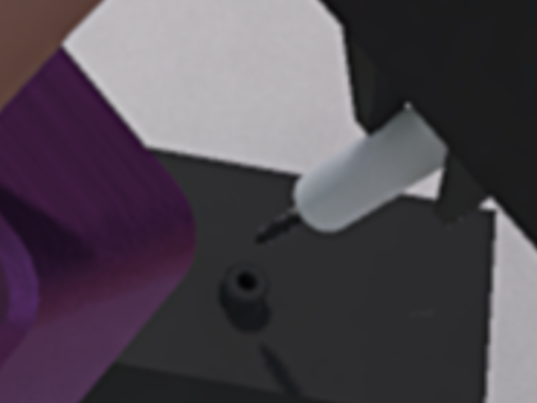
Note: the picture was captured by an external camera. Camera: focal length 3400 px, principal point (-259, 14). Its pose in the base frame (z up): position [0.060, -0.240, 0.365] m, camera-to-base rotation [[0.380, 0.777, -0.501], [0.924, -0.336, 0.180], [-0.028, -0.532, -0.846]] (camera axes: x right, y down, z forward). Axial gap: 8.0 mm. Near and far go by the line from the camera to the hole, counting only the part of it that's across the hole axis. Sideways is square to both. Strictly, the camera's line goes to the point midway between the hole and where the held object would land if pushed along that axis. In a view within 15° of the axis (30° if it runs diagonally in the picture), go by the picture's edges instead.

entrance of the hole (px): (247, 281)
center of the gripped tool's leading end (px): (255, 241)
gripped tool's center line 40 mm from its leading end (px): (412, 145)
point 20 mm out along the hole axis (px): (284, 198)
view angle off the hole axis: 29°
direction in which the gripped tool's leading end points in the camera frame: [-0.26, 0.30, 0.92]
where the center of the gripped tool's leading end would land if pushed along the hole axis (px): (241, 274)
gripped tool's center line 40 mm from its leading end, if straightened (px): (335, 61)

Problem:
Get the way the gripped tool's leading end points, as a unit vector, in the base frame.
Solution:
[-0.32, -0.18, -0.93]

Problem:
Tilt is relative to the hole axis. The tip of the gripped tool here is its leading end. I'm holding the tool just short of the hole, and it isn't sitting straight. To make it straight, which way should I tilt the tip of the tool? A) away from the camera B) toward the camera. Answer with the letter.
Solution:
B

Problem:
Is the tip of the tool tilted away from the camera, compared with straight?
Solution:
Yes

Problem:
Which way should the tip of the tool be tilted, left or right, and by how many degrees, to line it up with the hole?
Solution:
Right, 15 degrees

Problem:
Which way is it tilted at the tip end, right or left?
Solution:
left

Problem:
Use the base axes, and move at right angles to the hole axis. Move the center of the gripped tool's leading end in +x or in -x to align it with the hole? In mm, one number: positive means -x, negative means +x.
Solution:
-1

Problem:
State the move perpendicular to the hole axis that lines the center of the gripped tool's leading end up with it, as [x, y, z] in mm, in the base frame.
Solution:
[1.1, 0.2, -0.1]

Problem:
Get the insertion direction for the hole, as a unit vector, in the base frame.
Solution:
[-0.06, -0.09, -0.99]

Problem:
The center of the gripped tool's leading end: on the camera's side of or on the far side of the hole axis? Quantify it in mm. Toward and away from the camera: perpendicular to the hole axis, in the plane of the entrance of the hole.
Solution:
far side, 1 mm
